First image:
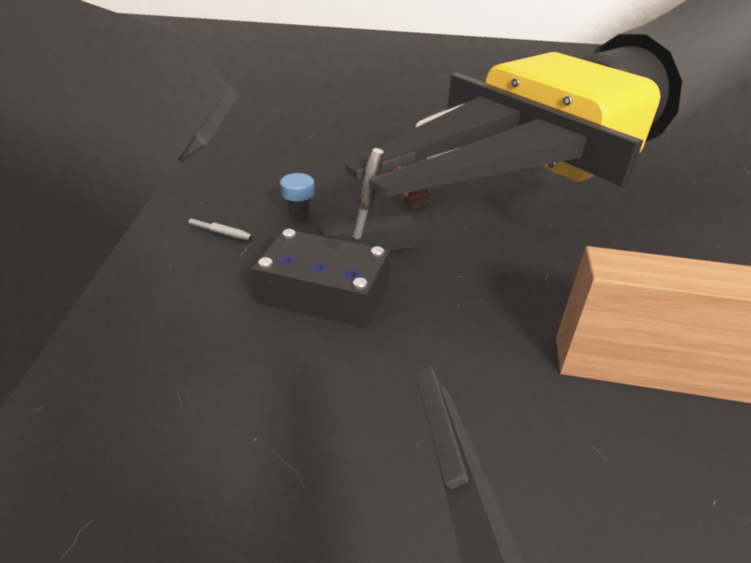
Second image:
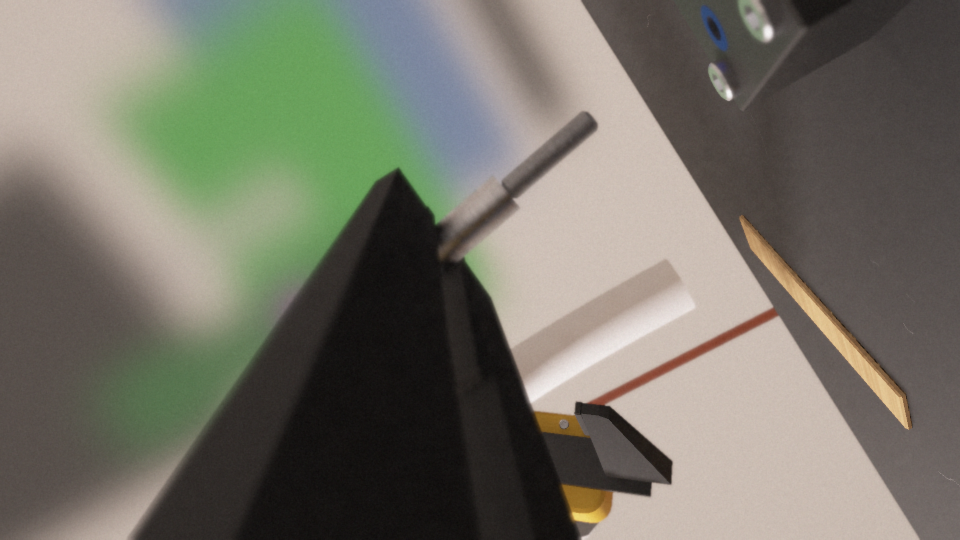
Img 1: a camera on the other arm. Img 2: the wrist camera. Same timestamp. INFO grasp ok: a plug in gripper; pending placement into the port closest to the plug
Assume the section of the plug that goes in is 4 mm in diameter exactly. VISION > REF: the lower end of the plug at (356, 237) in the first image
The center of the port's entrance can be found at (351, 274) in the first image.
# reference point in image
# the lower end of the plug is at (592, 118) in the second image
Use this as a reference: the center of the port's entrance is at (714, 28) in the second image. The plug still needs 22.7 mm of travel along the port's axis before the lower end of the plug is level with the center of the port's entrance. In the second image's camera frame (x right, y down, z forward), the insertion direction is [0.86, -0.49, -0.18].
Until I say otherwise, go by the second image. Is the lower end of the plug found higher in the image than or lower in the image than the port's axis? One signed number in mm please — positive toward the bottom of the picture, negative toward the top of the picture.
2

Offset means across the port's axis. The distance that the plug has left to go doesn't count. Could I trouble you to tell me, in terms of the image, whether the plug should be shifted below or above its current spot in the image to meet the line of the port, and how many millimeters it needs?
Above, 2 mm

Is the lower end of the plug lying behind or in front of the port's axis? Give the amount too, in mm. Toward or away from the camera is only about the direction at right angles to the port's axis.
1 mm in front

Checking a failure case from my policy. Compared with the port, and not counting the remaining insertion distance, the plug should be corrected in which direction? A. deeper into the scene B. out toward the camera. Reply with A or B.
A

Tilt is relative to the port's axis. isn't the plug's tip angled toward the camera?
no

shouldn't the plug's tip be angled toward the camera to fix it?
yes
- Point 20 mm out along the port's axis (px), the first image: (351, 241)
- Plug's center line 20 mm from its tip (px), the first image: (365, 201)
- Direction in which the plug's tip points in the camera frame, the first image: [-0.22, 0.76, 0.61]
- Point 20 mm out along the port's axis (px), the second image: (600, 96)
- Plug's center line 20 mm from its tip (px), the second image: (497, 199)
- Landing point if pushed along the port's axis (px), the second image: (722, 40)
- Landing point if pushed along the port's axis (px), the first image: (356, 275)

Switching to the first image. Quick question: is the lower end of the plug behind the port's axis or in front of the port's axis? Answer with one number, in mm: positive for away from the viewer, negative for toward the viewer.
0

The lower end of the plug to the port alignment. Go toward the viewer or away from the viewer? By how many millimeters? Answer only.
0 mm
